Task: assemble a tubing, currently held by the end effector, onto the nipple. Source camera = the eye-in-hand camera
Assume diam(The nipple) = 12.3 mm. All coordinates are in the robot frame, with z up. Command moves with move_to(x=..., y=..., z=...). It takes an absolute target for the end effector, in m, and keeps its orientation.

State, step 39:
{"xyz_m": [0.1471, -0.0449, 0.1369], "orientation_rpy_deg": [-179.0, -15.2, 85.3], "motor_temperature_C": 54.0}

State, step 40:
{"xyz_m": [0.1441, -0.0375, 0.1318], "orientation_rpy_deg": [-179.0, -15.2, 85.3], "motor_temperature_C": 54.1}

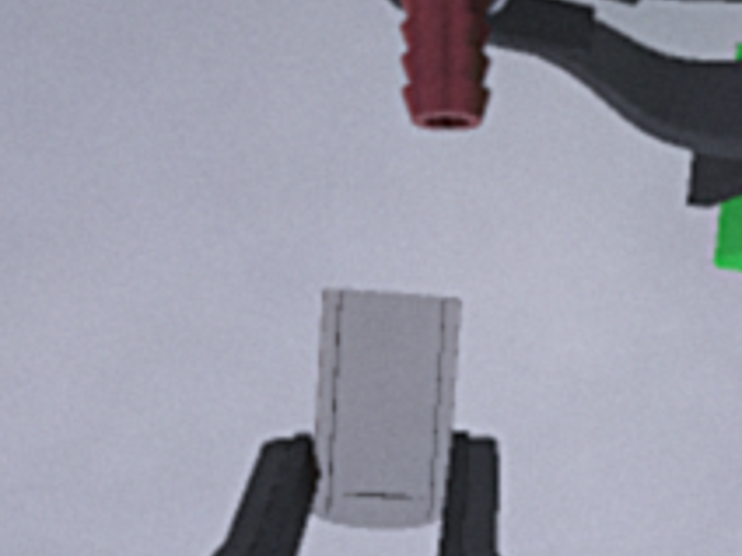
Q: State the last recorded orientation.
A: [-179.0, -15.2, 85.3]
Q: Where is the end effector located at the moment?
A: [0.1441, -0.0375, 0.1318]
